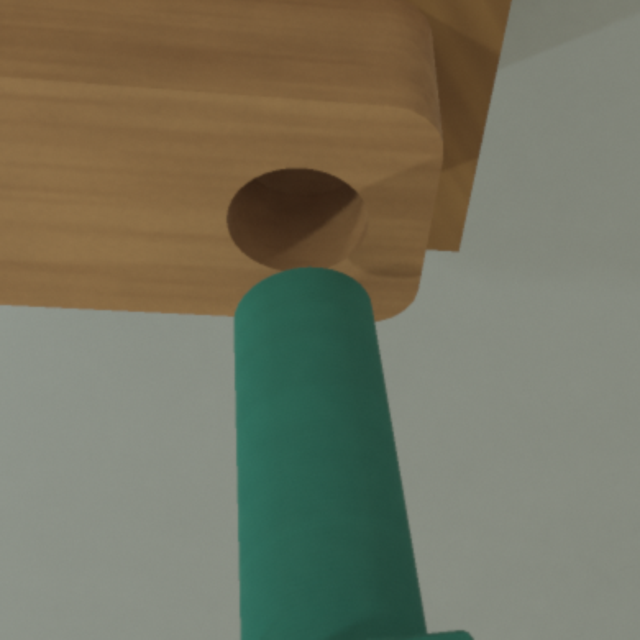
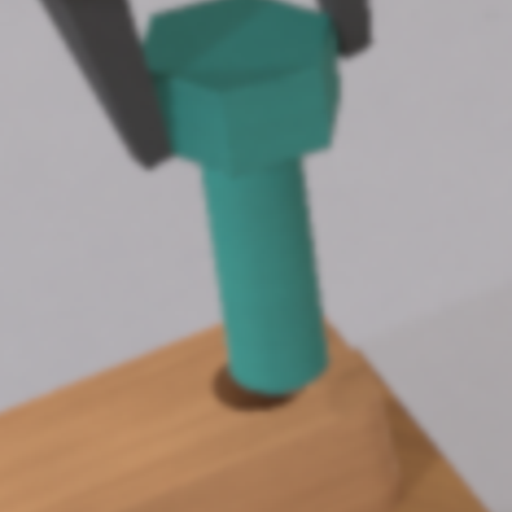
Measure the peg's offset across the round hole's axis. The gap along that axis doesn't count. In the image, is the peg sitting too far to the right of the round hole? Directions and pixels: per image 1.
Yes

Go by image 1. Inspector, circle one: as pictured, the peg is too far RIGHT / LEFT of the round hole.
Right

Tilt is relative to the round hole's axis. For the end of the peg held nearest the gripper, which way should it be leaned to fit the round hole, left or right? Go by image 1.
left

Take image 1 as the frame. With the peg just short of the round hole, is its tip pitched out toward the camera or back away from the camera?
Back away from the camera

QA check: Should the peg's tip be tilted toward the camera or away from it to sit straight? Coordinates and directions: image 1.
The tip should be tilted 2° toward the camera.

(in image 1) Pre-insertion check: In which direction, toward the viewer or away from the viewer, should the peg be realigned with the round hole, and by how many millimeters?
Toward the viewer, 7.6 mm
